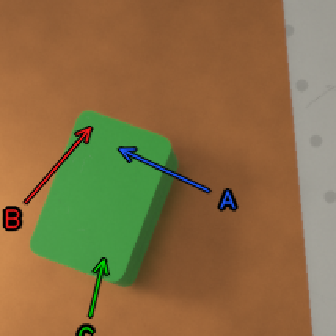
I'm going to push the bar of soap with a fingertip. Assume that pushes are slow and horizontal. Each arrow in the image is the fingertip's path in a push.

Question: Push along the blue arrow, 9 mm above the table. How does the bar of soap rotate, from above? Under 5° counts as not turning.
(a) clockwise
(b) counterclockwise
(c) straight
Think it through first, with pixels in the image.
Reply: The push goes from [208, 191] to [120, 149].
In the image, it goes mostly left.
The center of mass is at [107, 202].
The push's line passes above the center of mass.
Pushing left, above the center of mass, turns it counterclockwise.
Answer: b
